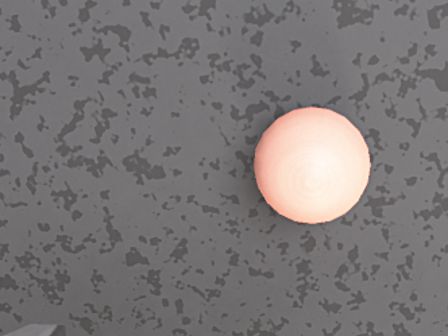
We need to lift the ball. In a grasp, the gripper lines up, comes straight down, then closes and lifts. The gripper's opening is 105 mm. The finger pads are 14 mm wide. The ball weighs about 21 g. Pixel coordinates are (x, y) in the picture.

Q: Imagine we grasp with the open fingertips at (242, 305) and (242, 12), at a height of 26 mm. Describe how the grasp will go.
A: A finger catches its edge, and pushes it aside.
